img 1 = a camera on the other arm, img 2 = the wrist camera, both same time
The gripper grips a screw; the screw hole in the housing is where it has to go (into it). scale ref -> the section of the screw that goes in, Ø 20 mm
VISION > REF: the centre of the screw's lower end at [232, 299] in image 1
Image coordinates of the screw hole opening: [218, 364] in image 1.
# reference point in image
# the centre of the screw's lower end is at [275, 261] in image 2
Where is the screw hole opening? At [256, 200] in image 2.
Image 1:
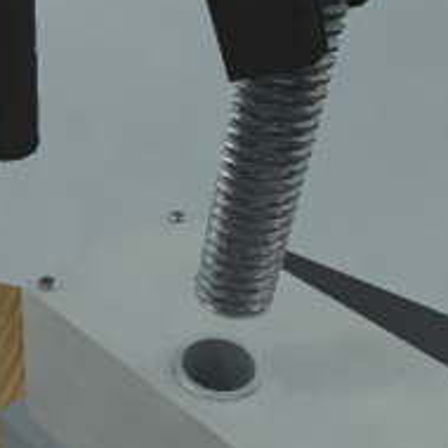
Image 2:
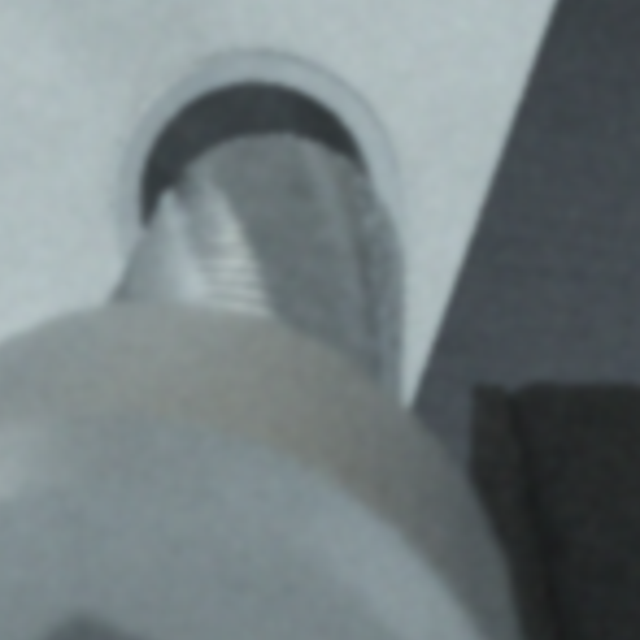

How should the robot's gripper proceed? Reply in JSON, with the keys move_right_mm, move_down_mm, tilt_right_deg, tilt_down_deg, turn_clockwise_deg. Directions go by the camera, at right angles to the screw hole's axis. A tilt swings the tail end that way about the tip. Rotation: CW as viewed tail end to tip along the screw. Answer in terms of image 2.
{"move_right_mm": 0.0, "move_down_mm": 0.1, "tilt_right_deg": 7, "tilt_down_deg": 0, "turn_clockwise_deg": 0}
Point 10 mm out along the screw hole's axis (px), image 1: [223, 336]
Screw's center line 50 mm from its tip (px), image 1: [277, 101]
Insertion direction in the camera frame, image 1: [-0.08, 0.74, 0.67]
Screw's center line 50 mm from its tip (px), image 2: [220, 471]
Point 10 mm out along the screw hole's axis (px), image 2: [264, 226]
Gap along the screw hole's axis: 0.0230 m
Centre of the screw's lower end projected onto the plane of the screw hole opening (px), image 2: [256, 198]
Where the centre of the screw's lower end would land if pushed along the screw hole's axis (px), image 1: [219, 364]
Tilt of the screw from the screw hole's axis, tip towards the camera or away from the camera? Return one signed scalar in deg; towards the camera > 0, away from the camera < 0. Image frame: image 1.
7
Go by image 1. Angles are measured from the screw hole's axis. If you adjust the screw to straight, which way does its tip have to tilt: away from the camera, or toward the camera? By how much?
Away from the camera, 7 degrees
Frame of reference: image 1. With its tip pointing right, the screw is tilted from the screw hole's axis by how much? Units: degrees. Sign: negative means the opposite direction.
-1
